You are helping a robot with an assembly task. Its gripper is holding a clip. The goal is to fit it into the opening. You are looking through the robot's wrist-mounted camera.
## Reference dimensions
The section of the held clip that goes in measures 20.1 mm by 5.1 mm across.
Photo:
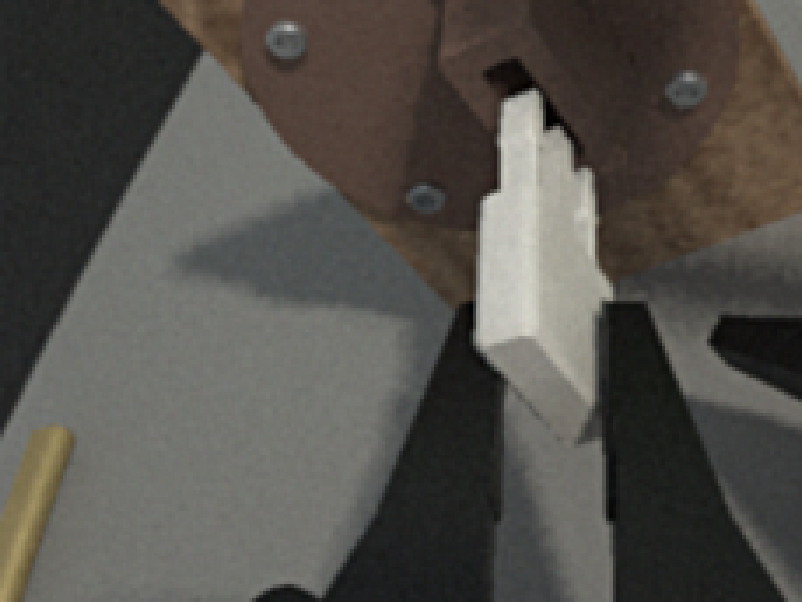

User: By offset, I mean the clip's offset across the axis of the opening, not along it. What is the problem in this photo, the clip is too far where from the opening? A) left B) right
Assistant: B

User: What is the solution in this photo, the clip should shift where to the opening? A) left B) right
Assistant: A

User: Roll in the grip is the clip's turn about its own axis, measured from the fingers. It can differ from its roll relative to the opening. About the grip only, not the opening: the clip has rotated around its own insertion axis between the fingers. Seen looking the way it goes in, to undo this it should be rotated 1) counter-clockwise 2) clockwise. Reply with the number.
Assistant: 2

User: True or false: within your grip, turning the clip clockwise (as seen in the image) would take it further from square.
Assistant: False

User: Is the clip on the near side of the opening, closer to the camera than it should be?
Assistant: No

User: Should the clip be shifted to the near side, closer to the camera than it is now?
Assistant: Yes
